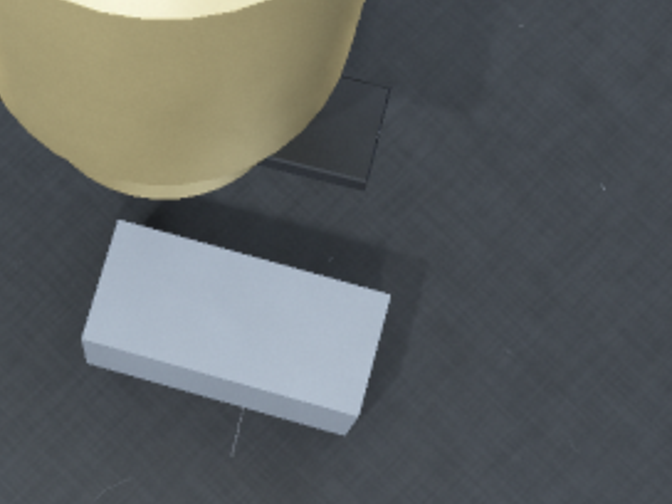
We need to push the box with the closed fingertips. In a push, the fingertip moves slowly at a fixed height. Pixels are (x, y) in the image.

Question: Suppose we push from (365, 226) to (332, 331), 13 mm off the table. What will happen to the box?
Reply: It slides, and turns clockwise by about 15° (seen from above).
